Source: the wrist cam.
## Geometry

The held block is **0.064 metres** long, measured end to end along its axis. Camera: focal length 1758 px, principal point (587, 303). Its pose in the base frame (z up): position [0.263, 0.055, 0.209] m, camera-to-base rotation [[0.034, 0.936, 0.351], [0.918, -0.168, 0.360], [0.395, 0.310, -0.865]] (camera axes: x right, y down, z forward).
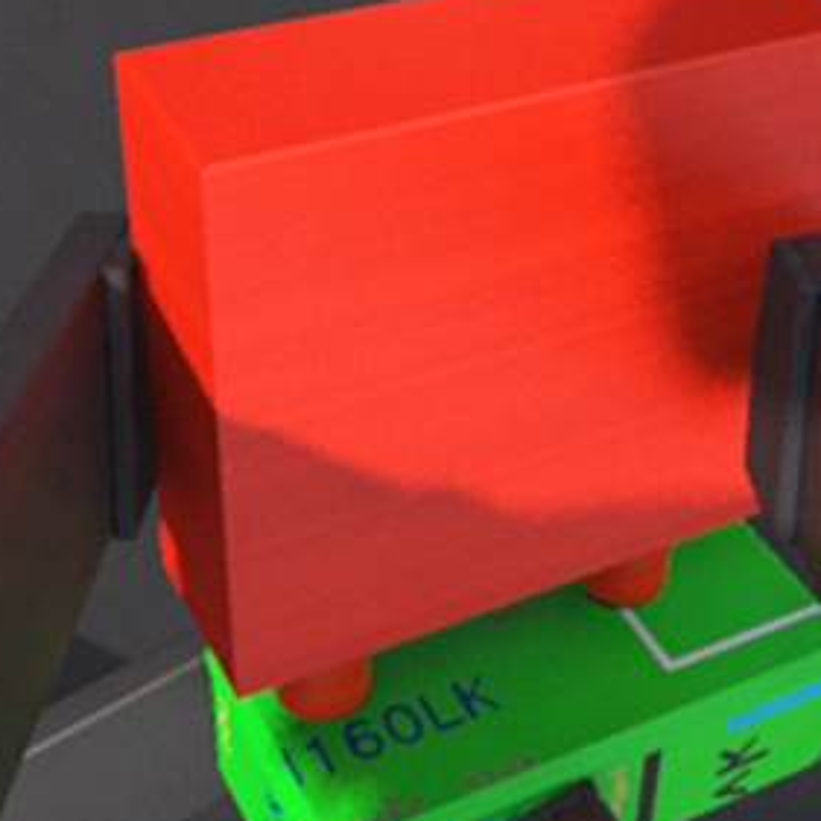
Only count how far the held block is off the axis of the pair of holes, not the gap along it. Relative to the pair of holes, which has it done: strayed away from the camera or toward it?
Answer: toward
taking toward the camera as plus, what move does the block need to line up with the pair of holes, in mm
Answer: -2.6 mm
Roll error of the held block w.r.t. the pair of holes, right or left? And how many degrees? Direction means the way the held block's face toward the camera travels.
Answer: 0°
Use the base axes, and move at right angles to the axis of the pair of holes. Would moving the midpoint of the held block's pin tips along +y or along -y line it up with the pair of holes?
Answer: +y
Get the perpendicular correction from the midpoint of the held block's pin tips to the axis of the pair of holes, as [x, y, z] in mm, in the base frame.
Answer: [-0.7, 0.9, -2.3]
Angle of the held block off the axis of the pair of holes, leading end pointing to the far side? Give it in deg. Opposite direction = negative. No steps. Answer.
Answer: 0
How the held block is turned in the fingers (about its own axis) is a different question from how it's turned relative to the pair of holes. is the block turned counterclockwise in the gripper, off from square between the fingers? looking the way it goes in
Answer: yes
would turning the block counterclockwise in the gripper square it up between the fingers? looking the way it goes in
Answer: no
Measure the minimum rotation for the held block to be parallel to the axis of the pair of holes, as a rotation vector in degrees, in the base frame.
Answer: [0, 0, 0]
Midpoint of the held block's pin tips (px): (478, 630)
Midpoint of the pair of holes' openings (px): (478, 629)
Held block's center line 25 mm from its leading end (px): (488, 433)
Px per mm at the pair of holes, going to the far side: 7.5
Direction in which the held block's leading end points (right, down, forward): [-0.07, 0.81, 0.58]
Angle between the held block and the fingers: 73°
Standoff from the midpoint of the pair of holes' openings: 2.5 mm
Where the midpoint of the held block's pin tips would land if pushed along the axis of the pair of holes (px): (477, 648)
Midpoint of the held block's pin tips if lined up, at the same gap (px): (478, 611)
